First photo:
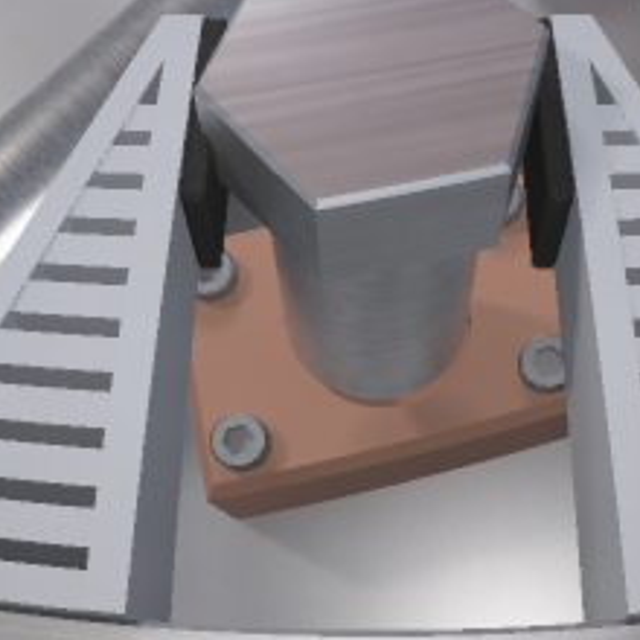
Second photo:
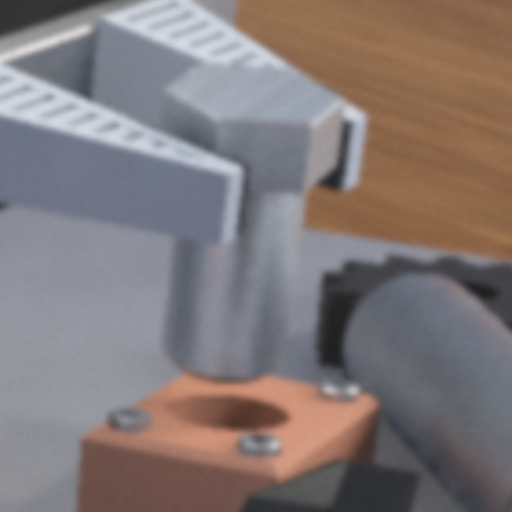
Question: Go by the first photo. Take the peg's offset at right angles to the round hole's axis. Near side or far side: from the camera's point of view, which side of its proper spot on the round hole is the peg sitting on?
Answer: Near side
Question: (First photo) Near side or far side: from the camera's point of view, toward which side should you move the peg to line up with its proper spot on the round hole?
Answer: Far side
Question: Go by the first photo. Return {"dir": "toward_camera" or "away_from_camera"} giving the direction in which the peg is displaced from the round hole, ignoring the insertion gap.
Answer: {"dir": "toward_camera"}
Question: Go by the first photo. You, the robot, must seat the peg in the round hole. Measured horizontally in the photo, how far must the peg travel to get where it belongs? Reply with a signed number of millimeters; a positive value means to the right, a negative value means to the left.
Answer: +0.8 mm
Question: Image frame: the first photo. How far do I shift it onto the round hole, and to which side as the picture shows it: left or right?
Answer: 0.8 mm to the right
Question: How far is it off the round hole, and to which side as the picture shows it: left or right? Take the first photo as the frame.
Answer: 0.8 mm to the left
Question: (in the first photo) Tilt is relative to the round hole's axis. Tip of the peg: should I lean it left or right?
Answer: Right.
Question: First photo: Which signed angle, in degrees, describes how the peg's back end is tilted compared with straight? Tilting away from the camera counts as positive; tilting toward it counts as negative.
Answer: +5°
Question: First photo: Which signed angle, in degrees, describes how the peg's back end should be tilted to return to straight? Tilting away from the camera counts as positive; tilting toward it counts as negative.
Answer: -5°
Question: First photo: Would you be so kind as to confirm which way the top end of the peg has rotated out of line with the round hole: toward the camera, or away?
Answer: Away
